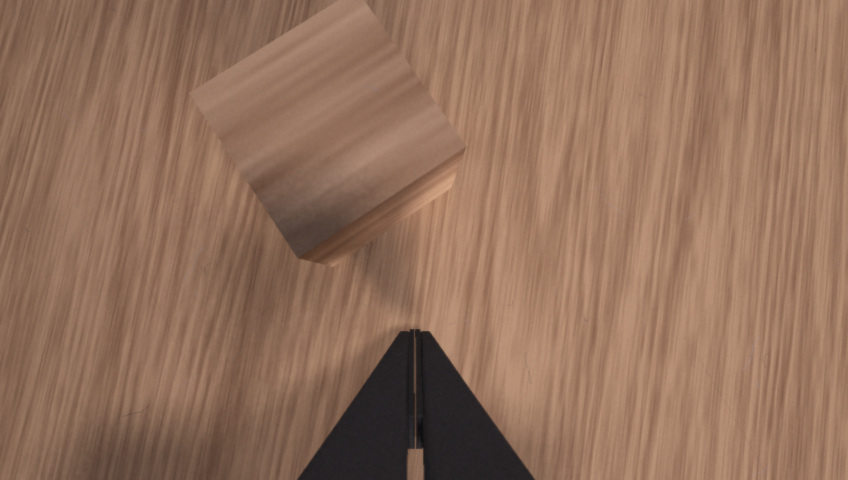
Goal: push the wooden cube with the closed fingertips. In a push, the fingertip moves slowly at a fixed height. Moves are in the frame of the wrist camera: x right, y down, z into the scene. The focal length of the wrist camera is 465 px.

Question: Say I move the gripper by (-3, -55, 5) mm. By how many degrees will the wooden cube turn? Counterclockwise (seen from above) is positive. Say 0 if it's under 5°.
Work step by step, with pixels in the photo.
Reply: The push goes from (414, 342) to (405, 161).
In the photo, it goes mostly up.
The center of mass is at (343, 148). Projected to the push's height, it's at (350, 162).
The push's line passes right of the center of mass.
Pushing up, right of the center of mass, turns it counterclockwise.
Answer: 18

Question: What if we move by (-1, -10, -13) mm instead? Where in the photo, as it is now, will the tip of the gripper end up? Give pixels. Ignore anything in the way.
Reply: (411, 313)
